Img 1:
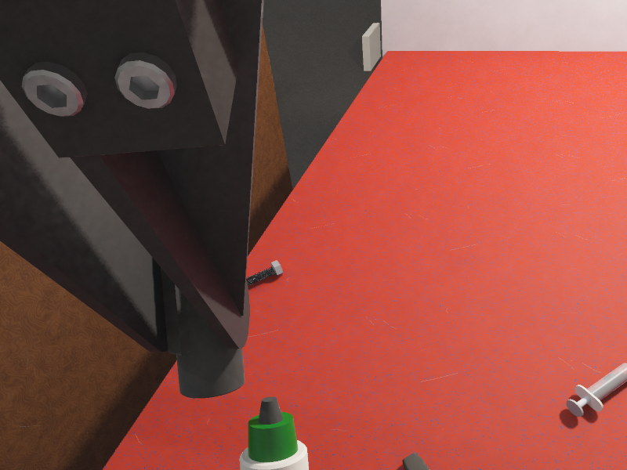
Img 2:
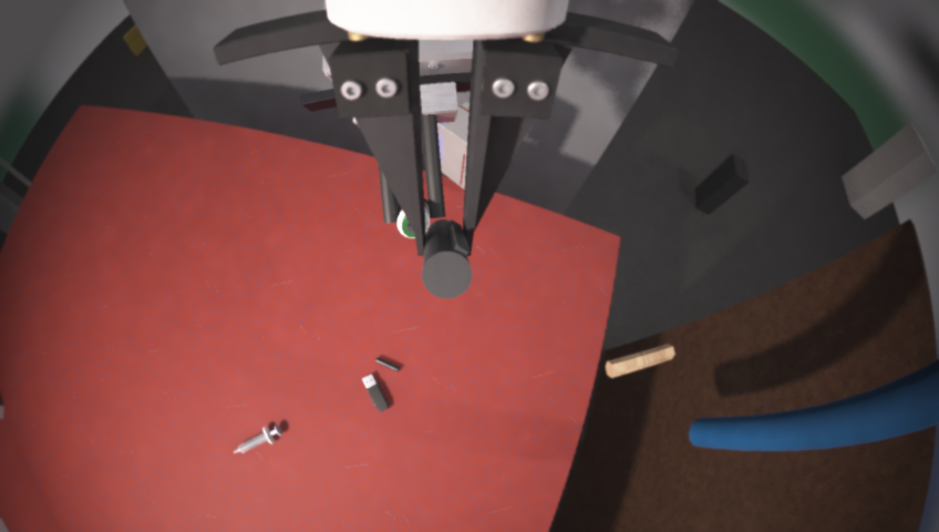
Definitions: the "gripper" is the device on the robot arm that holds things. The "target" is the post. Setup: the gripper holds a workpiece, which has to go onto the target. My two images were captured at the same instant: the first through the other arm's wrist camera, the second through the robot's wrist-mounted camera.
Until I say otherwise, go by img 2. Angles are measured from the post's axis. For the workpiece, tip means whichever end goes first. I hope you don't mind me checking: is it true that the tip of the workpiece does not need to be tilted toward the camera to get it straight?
No
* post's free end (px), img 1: [269, 399]
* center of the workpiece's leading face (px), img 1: [212, 386]
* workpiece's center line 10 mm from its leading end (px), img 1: [209, 346]
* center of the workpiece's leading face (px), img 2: [443, 236]
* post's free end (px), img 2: [412, 229]
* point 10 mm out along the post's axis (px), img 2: [410, 235]
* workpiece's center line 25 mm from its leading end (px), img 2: [444, 251]
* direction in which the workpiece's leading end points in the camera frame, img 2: [-0.09, -0.33, 0.94]
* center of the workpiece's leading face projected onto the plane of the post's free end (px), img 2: [442, 234]
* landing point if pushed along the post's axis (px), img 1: [213, 399]
